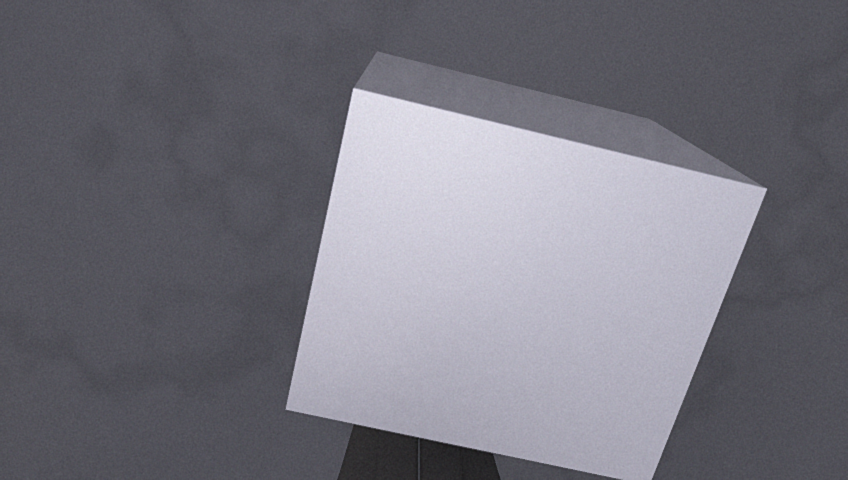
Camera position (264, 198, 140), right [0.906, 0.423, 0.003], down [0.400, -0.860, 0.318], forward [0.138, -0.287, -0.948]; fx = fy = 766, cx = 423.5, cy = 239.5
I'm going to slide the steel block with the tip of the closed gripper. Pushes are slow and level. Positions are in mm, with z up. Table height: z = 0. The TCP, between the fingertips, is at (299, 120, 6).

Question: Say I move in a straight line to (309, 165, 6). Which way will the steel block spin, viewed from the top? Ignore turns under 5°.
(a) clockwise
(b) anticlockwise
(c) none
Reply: b

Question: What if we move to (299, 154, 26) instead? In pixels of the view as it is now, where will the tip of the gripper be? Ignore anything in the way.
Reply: (506, 338)

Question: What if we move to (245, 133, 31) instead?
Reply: (139, 329)
